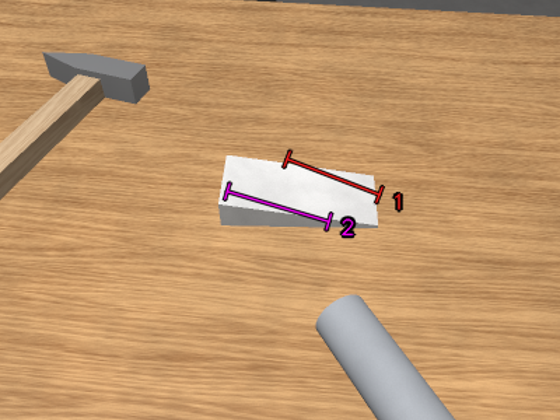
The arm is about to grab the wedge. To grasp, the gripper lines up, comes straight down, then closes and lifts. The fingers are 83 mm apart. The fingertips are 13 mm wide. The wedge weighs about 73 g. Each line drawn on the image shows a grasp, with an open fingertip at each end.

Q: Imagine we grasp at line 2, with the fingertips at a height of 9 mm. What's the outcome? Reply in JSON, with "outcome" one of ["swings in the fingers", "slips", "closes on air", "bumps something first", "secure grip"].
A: {"outcome": "bumps something first"}
